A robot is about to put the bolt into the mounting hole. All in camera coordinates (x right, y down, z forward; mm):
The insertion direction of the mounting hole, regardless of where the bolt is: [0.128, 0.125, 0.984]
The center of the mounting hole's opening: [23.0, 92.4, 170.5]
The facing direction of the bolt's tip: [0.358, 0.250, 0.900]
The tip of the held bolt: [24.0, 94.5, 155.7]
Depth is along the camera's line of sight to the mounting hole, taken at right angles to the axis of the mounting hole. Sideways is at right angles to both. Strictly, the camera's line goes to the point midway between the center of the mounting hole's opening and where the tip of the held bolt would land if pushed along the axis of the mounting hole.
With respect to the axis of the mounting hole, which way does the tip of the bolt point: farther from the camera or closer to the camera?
farther

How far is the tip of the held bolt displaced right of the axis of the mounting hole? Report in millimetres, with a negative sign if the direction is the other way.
+3

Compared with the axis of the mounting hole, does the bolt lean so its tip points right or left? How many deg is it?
right, 13.6 degrees

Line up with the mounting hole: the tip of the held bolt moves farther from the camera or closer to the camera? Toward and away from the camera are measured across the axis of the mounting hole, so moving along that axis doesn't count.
closer
